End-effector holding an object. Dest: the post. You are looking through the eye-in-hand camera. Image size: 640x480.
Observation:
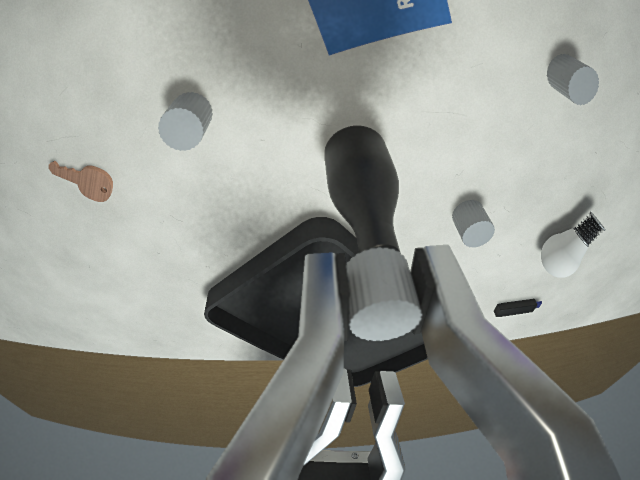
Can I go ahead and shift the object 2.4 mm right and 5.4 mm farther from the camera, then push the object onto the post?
Yes. It's already straight, so go ahead.
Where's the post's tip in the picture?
[381, 259]
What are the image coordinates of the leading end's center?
[375, 270]
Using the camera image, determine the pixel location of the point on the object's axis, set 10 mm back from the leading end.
[381, 297]
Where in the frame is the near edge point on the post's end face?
[378, 245]
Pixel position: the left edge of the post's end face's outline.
[361, 264]
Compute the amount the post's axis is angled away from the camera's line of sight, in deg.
48
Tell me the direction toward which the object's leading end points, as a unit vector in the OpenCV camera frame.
[-0.05, -0.69, 0.73]
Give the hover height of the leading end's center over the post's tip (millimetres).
8.8
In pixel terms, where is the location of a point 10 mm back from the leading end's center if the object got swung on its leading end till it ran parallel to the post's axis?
[381, 297]
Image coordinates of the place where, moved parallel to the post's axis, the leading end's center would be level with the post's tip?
[371, 250]
